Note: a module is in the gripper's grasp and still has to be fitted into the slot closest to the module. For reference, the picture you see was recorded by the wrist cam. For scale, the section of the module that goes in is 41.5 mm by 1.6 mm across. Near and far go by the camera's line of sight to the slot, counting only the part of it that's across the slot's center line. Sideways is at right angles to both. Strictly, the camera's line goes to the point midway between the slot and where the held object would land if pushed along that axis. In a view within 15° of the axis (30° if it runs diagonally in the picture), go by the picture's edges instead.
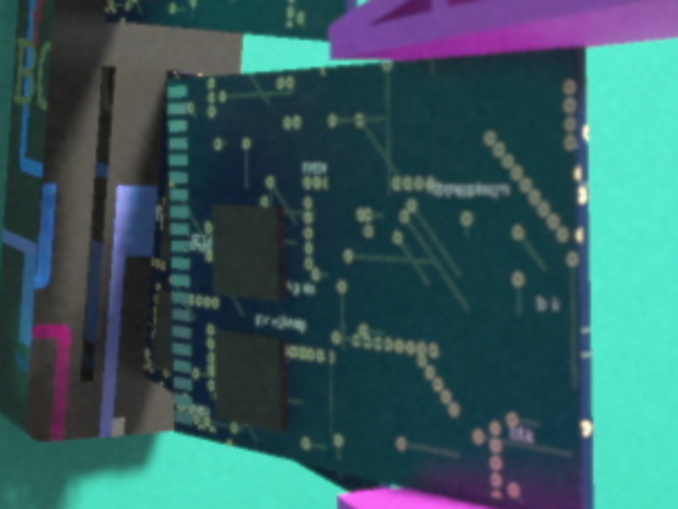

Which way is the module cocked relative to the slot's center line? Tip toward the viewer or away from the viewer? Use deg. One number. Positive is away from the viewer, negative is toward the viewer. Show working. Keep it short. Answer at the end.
Tip at (175, 255)
50 mm back along its center line: (481, 279)
If it were straight, that would be at (422, 351)
The difference has a component of 35.5 px away from the viewer
At about 8.58 px/mm, that's 35.5 / 8.58 = 4.1 mm
Its back end leans asin(4.1 / 50) = 5° that way, so its tip points toward the viewer
Final answer: -5
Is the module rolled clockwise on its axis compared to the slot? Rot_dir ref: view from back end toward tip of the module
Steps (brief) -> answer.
Across its tip, its midline runs from (172, 81) to (178, 429)
Matched to the slot, that would run from (177, 81) to (173, 430)
So it's rolled about 2° anticlockwise
Final answer: no
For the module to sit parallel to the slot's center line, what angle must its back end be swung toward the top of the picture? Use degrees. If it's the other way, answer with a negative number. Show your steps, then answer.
Tip at (175, 255)
50 mm back along its center line: (481, 279)
If it were straight, that would be at (422, 351)
The difference has a component of 88.6 px toward the top of the picture
At about 11.03 px/mm, that's 88.6 / 11.03 = 8.0 mm
Its back end leans asin(8.0 / 50) = 9° that way, so its tip points toward the bottom of the picture
Final answer: -9
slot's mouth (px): (97, 225)
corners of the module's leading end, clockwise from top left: (166, 81), (177, 81), (184, 428), (173, 430)
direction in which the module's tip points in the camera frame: [-0.65, 0.00, 0.76]
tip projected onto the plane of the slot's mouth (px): (97, 225)
